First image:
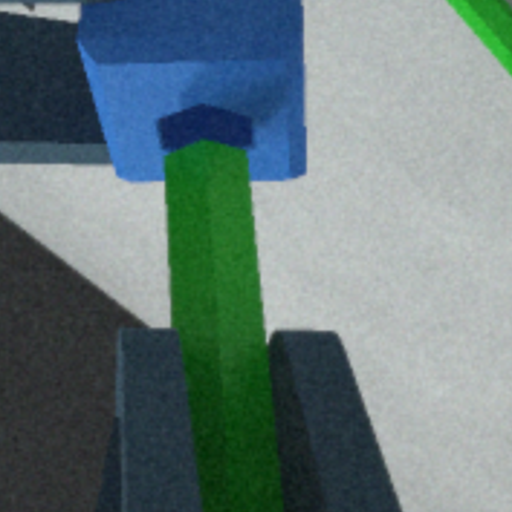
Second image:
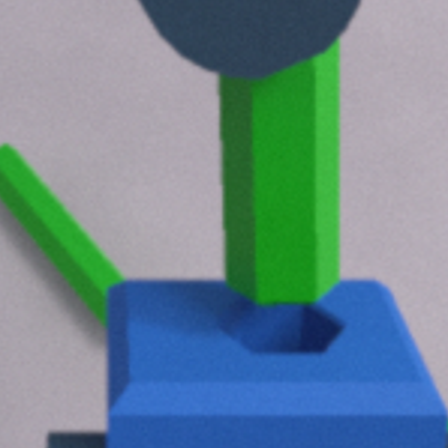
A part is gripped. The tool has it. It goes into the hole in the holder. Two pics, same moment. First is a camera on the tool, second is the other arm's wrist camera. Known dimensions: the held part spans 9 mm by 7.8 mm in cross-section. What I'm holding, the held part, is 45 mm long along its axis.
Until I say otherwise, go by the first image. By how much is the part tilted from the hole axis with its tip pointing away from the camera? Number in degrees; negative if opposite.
4
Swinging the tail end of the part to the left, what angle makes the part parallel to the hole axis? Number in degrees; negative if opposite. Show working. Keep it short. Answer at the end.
Tip at (205, 163)
30 mm back along its center line: (228, 476)
If it were straight, that would be at (196, 483)
The difference has a component of 31.4 px to the right
At about 12.69 px/mm, that's 31.4 / 12.69 = 2.5 mm
Its tail end leans asin(2.5 / 30) = 5° that way, so its tip points to the left
So: 5
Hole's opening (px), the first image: (206, 134)
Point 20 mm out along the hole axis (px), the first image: (201, 329)
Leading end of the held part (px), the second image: (282, 287)
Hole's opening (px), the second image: (280, 323)
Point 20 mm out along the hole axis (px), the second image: (295, 84)
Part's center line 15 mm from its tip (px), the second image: (279, 102)
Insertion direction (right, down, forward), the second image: [0.00, 0.93, 0.38]
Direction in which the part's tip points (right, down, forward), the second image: [0.06, 0.95, 0.29]
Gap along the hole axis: 3.2 mm
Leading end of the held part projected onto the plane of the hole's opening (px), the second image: (280, 323)
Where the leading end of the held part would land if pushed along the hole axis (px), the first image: (206, 134)
